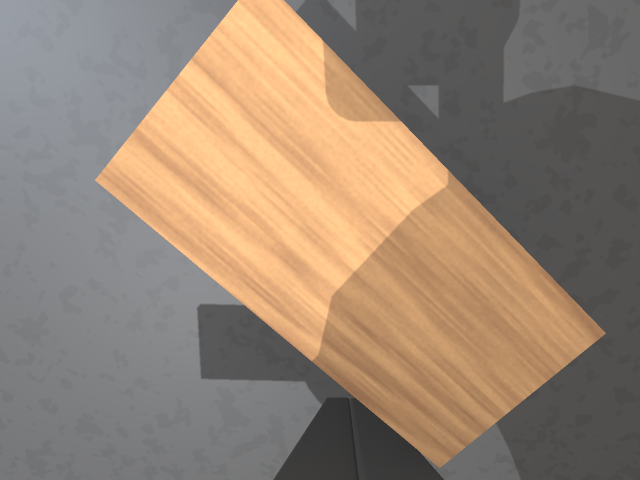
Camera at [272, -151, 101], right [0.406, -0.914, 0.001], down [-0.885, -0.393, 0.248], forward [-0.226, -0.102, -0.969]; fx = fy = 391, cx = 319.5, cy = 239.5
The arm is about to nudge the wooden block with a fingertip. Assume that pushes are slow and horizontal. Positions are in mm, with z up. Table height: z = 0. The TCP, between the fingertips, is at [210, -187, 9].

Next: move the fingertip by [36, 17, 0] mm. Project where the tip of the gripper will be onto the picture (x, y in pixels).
[348, 270]

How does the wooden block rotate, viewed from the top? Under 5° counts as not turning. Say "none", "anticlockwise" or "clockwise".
anticlockwise

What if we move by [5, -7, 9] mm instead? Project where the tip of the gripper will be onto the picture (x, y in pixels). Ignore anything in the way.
[384, 427]
